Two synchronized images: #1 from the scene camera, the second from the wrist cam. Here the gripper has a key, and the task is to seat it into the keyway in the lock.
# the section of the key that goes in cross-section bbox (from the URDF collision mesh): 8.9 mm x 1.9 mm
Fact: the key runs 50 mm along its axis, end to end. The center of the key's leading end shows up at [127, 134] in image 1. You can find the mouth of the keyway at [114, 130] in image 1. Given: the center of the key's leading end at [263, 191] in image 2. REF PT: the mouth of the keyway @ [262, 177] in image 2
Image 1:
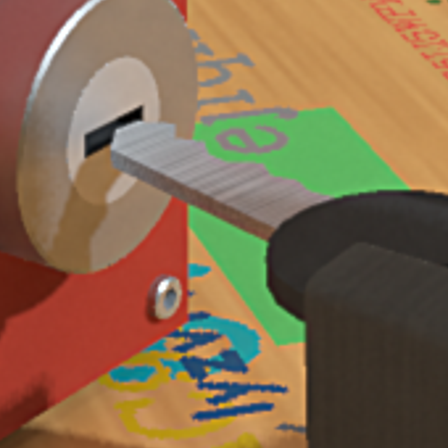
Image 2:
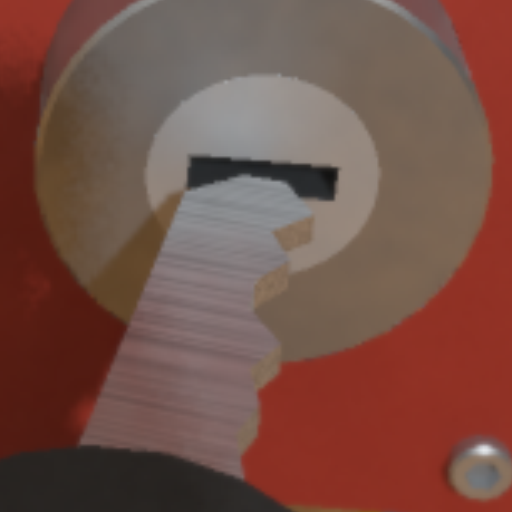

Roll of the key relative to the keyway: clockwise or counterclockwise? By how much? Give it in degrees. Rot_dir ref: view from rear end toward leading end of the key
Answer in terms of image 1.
3.2 deg counterclockwise
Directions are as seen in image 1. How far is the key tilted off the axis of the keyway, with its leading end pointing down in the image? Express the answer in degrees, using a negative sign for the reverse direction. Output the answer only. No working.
-6.6
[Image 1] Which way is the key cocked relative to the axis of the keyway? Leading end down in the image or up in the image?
Up
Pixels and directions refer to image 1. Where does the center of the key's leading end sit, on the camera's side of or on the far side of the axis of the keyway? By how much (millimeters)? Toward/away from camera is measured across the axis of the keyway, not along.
0.0 mm
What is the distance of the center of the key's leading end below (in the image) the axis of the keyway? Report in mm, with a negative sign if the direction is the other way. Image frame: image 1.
0.0
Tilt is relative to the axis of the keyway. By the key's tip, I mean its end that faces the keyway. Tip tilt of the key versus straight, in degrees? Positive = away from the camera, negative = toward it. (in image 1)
+12.7°
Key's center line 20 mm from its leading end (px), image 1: [261, 197]
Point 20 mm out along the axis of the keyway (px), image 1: [281, 178]
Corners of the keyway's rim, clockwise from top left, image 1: [83, 134], [142, 104], [143, 127], [84, 158]
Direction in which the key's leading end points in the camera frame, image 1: [-0.65, -0.32, 0.69]
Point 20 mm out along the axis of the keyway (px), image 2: [287, 387]
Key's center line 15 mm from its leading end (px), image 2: [215, 334]
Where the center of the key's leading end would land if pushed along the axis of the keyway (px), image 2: [261, 176]
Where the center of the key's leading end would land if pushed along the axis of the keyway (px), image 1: [113, 130]
